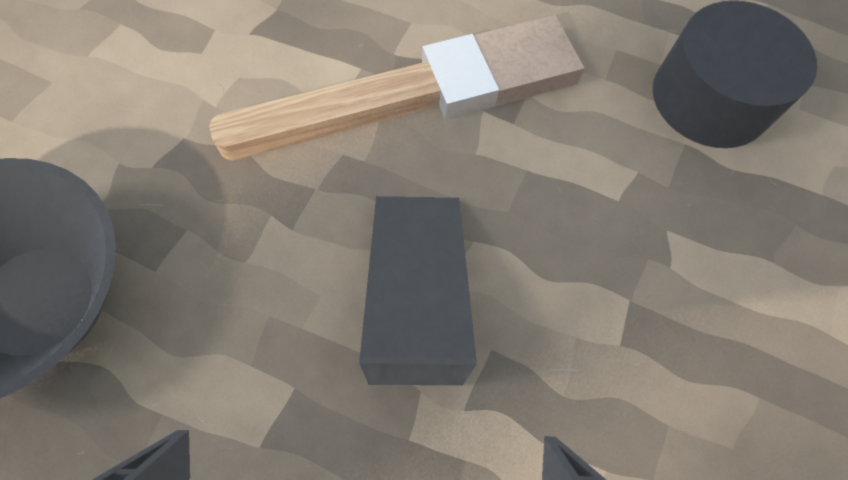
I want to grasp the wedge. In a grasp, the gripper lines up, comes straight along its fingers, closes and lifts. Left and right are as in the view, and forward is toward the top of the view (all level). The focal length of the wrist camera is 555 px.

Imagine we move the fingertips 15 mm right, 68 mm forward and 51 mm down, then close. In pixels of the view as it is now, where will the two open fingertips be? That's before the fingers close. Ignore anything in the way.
[304, 270] and [535, 275]

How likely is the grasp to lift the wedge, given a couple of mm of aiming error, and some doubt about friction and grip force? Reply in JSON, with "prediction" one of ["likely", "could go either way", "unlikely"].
{"prediction": "likely"}
